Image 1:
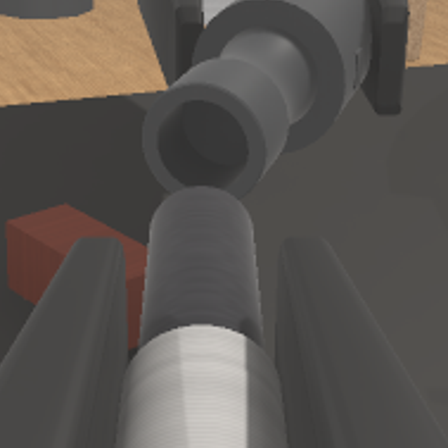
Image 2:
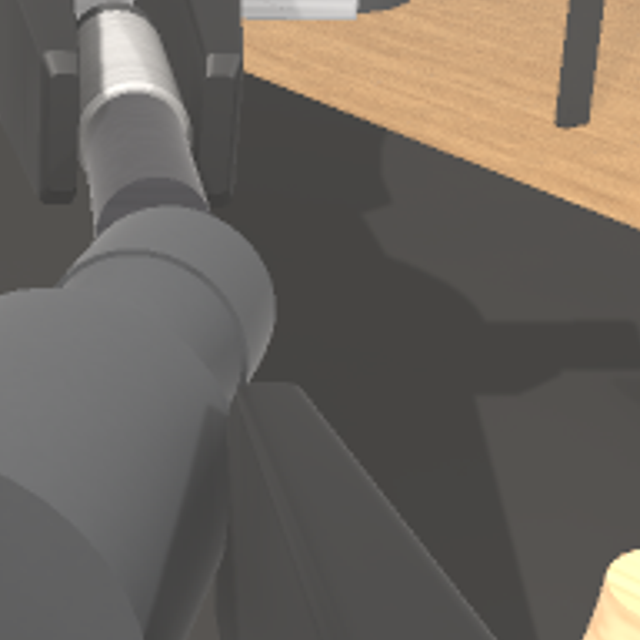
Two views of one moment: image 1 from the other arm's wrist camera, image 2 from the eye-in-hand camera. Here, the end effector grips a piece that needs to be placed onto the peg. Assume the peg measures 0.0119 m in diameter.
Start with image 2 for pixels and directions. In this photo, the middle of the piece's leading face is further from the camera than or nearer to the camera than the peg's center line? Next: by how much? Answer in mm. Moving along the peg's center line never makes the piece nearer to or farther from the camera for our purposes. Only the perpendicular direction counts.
Nearer, 2 mm

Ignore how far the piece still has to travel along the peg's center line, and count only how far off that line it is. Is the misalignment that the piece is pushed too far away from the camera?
No

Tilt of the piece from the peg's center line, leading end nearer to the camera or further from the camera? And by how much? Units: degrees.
Further, 6°

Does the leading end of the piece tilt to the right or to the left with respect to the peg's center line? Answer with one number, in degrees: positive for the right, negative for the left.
+18

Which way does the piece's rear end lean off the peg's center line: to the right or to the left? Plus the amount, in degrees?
Left, 18°

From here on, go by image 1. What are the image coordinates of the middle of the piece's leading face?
(202, 146)

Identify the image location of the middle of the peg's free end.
(201, 234)

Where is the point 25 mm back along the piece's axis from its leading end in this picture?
(255, 90)

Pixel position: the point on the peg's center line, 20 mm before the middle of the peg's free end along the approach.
(201, 168)

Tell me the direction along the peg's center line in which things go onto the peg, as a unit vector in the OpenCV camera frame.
[0.00, 0.44, -0.90]

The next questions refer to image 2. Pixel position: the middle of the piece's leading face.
(175, 302)

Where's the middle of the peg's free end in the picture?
(154, 233)

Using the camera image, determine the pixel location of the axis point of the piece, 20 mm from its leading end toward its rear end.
(111, 394)

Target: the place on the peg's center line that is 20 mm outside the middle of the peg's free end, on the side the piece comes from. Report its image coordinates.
(172, 310)

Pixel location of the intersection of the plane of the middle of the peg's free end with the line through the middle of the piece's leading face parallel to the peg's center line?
(154, 215)

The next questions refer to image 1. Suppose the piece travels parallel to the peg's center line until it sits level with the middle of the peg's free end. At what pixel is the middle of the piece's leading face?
(202, 218)

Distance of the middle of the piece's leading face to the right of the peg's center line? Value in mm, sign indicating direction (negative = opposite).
0
